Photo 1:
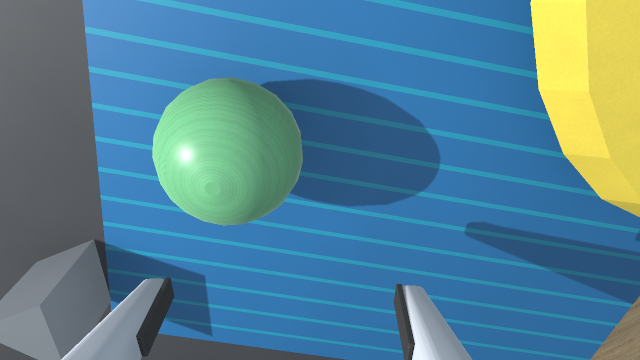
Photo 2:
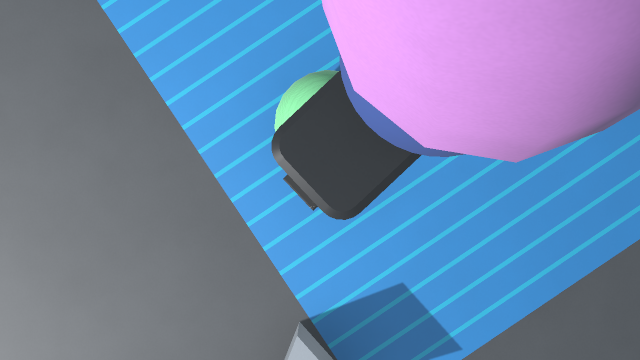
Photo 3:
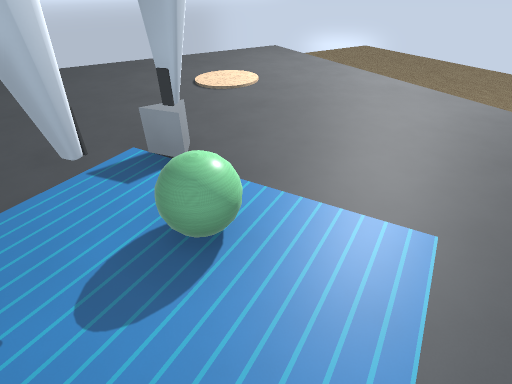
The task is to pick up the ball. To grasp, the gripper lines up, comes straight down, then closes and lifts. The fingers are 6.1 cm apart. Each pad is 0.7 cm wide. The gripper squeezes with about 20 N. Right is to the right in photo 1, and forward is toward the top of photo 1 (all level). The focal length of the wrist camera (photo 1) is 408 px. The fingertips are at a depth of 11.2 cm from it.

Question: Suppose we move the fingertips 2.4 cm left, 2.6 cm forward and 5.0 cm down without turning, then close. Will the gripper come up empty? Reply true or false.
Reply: false

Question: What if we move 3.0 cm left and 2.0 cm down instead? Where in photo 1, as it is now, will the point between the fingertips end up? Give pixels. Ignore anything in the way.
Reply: (197, 242)

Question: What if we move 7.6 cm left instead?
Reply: (10, 286)
